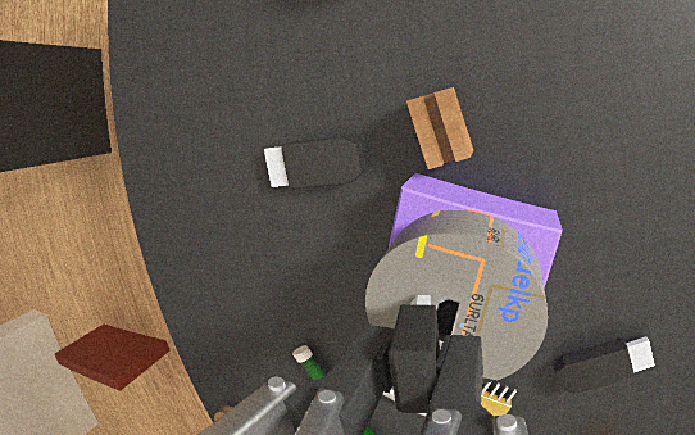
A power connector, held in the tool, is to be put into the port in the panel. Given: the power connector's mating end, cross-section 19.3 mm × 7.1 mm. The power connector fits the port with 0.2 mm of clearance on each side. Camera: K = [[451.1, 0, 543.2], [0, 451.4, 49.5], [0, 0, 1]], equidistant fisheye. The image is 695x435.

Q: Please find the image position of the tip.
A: [422, 317]

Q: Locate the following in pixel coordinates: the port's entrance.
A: [444, 320]

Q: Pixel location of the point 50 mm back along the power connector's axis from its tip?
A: [413, 390]

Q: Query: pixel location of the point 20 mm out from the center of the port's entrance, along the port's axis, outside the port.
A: [437, 349]

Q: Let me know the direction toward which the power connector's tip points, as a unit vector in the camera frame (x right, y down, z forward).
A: [-0.20, 0.15, 0.97]

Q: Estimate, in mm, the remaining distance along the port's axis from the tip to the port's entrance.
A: 2.5 mm

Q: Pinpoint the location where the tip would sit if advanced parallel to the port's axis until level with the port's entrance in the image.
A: [423, 314]

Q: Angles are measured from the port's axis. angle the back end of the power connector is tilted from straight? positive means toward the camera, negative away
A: +8°

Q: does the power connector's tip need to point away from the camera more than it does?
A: no

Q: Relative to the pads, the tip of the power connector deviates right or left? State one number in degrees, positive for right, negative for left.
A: -11

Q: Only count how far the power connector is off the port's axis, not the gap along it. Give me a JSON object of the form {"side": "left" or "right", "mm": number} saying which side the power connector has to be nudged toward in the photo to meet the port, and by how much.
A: {"side": "right", "mm": 8.2}

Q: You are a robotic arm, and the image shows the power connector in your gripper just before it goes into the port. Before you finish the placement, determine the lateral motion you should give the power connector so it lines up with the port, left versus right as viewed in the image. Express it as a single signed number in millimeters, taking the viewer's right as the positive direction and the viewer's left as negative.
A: +8.2 mm

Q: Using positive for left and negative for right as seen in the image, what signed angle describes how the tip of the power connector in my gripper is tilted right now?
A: 5°

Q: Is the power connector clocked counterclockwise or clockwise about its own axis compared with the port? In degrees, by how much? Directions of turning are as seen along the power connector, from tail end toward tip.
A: counterclockwise, 16°

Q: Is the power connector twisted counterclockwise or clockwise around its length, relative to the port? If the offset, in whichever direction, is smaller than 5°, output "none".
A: counterclockwise
